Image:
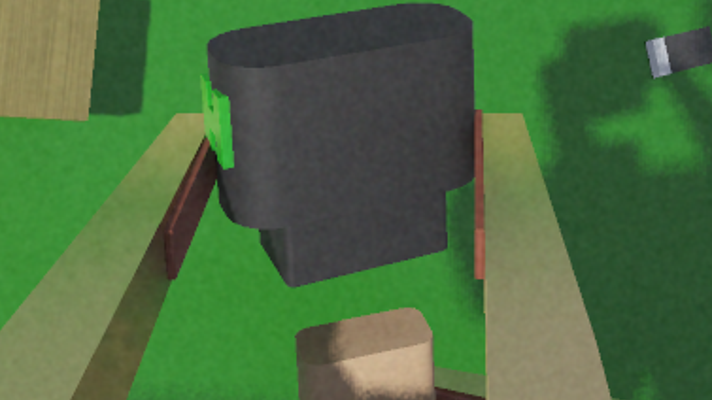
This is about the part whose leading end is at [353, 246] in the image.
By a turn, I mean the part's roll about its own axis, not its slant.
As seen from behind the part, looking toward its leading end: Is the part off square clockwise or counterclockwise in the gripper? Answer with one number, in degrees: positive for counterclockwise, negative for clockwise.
25
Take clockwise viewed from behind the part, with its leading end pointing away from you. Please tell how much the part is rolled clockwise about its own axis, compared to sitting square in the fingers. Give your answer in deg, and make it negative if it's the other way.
-25
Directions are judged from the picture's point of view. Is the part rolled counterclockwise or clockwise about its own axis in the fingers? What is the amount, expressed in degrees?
counterclockwise, 25°
